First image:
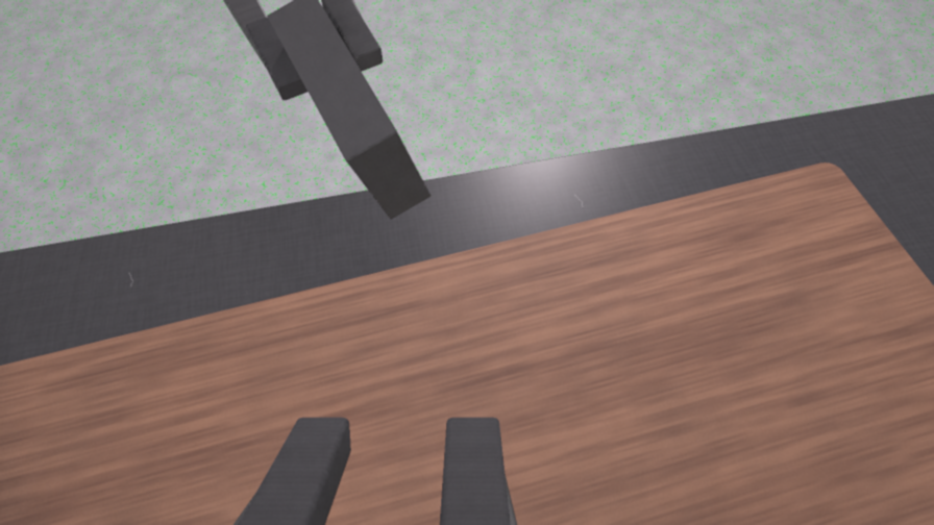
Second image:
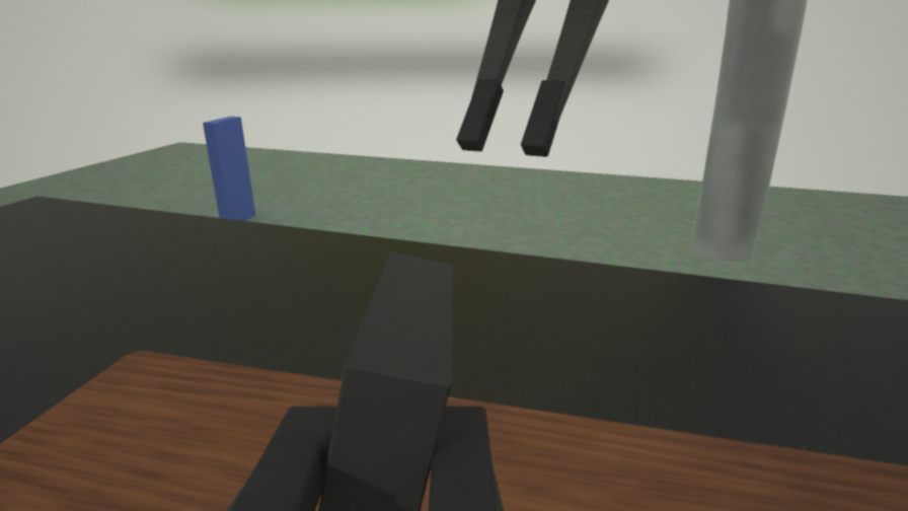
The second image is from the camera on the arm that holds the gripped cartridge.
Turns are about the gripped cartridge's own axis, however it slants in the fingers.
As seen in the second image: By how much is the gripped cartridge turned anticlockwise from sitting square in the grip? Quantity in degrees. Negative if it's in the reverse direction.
-12
